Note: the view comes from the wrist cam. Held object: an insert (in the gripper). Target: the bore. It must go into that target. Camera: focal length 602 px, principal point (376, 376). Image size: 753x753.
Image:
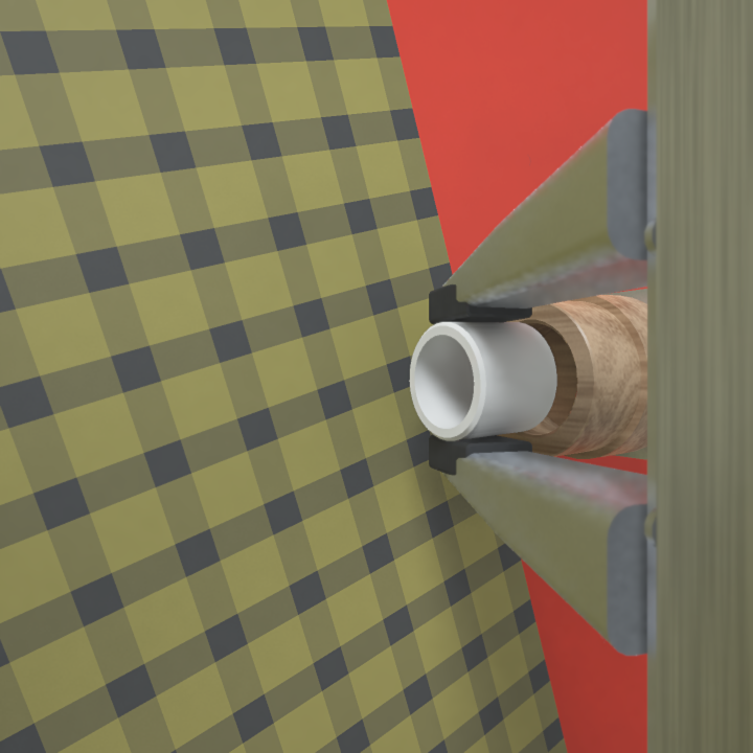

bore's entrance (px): (529, 379)
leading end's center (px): (513, 376)
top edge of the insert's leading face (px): (510, 322)
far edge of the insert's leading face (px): (476, 379)
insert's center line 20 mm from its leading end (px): (449, 381)
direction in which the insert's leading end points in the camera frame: [0.84, -0.05, 0.54]
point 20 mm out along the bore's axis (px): (468, 382)
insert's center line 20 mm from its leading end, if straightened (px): (449, 380)
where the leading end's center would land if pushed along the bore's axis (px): (536, 375)
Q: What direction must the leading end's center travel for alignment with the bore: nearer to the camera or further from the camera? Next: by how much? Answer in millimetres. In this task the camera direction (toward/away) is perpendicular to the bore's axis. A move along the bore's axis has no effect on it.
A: further, 2 mm
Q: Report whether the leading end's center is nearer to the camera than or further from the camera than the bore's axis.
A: nearer
